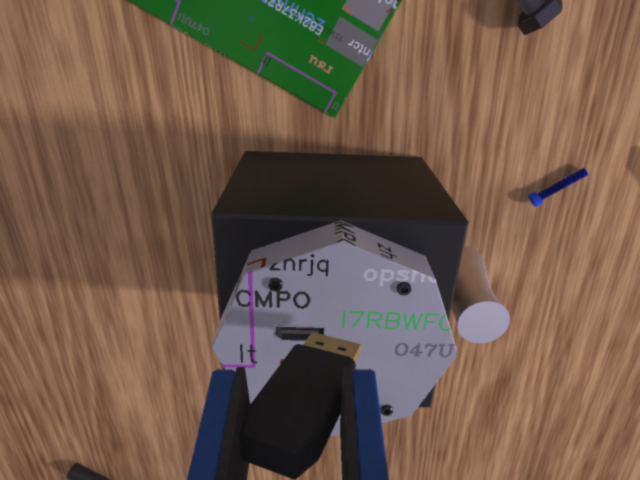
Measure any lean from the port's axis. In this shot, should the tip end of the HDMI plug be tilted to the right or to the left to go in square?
It should be tilted to the left.
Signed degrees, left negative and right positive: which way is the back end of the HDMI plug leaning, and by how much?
-22°
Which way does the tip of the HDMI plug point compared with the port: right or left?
Right
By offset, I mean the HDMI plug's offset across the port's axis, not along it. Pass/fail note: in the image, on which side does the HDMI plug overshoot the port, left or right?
Right
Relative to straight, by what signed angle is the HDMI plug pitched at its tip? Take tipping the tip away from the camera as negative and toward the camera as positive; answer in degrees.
-5°
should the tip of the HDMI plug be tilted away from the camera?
no
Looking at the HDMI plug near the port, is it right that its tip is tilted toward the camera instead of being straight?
No
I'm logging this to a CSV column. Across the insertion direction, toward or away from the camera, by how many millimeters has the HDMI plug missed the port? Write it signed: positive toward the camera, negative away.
2.6
